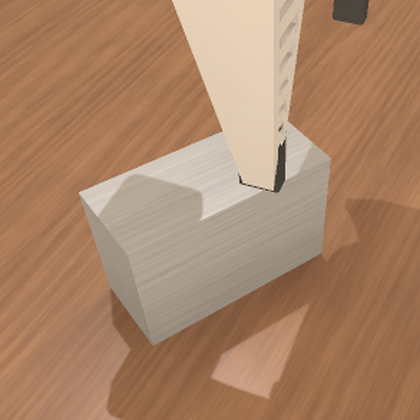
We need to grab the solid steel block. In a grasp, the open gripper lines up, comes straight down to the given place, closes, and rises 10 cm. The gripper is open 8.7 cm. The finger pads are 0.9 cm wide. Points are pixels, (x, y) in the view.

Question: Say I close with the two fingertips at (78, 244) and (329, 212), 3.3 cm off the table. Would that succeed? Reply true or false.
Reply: false
